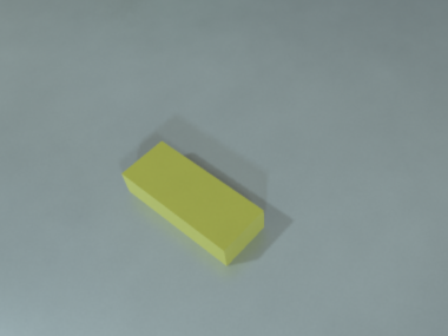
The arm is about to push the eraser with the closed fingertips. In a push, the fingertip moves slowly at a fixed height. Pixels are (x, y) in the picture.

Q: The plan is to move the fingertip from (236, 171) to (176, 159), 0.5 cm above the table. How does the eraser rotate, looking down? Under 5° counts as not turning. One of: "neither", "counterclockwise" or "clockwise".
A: counterclockwise
